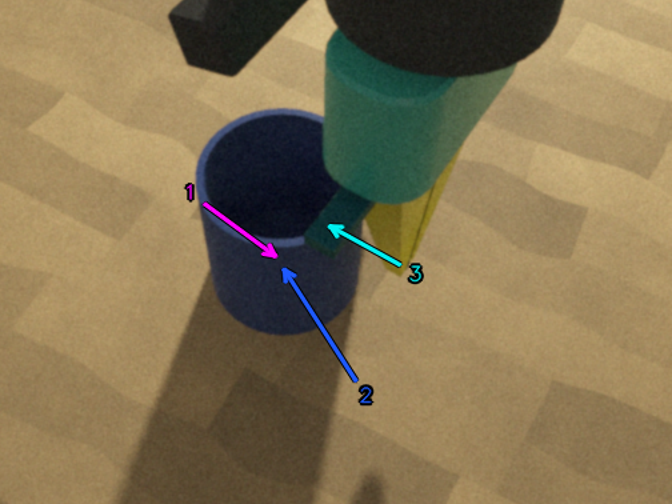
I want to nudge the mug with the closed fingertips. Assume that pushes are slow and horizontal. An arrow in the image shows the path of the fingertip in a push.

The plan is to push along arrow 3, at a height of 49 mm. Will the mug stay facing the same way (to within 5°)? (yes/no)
yes
